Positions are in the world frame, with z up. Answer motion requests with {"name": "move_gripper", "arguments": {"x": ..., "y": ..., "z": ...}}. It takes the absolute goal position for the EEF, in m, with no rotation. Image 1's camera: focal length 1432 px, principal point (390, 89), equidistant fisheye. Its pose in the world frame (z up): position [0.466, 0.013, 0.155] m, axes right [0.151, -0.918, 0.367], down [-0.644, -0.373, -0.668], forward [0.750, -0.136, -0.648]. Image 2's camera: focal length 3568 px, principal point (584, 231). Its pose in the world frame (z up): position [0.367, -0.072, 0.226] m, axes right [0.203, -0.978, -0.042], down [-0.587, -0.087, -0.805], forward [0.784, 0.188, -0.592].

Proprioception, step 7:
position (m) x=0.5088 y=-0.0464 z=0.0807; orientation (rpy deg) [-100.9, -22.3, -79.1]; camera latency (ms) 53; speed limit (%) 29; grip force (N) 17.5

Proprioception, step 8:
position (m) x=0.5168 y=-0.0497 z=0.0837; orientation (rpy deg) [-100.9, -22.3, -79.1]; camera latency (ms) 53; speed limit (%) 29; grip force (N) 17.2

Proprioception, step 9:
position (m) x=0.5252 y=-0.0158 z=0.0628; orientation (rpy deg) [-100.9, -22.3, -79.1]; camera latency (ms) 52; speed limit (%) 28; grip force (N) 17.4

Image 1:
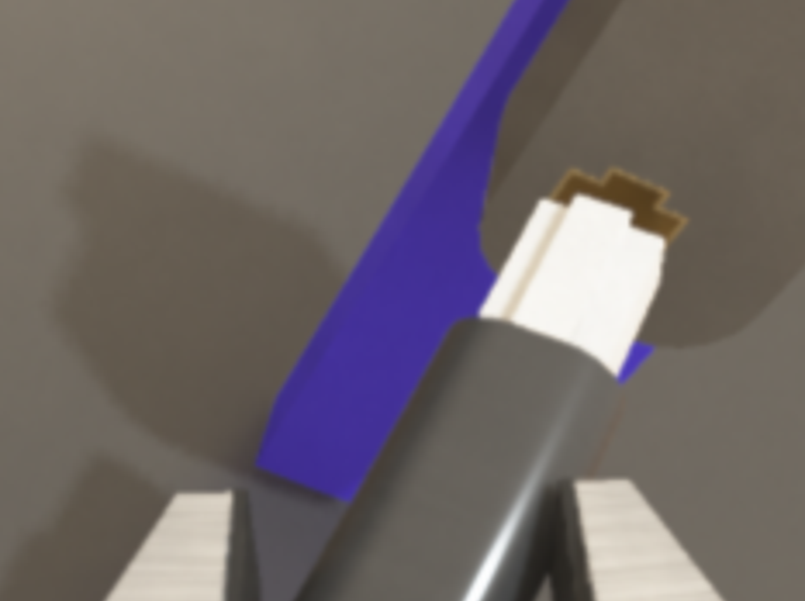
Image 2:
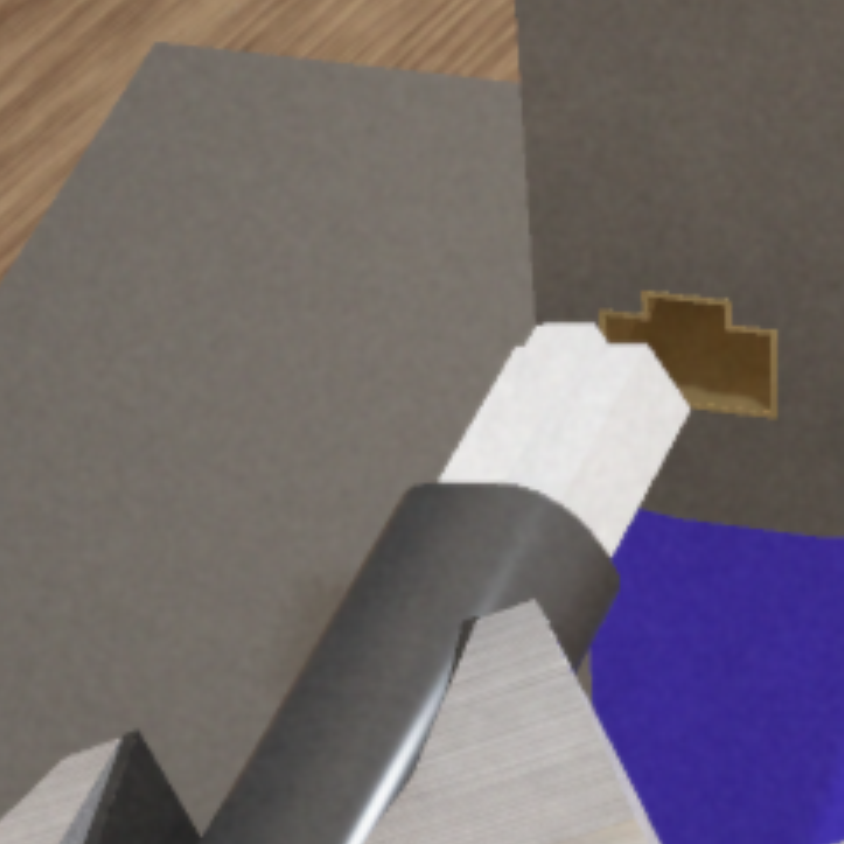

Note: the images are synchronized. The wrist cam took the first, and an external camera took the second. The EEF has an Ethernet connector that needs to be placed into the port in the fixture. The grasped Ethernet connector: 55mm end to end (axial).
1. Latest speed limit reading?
28%
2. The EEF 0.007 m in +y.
{"name": "move_gripper", "arguments": {"x": 0.5252, "y": -0.0088, "z": 0.0628}}
